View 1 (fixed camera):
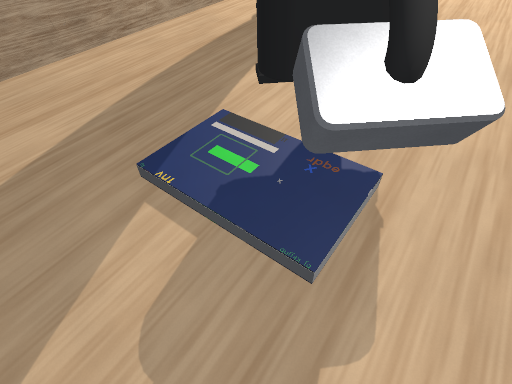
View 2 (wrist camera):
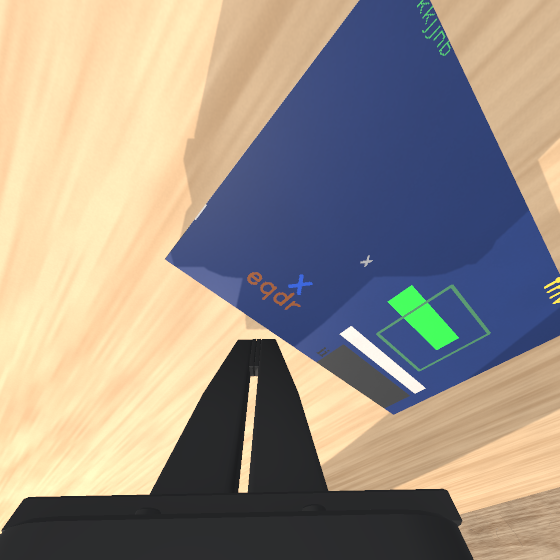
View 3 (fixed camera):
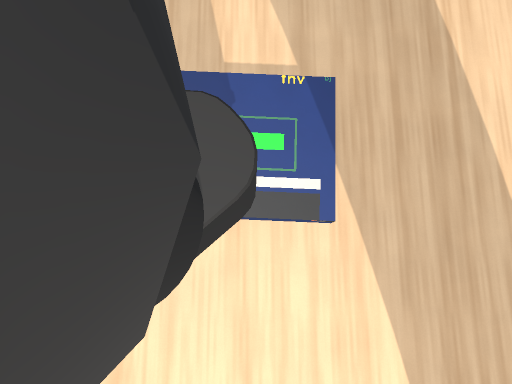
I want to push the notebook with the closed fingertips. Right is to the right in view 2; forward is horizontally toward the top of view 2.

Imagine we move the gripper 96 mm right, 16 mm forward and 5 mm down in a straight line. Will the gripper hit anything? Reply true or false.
true
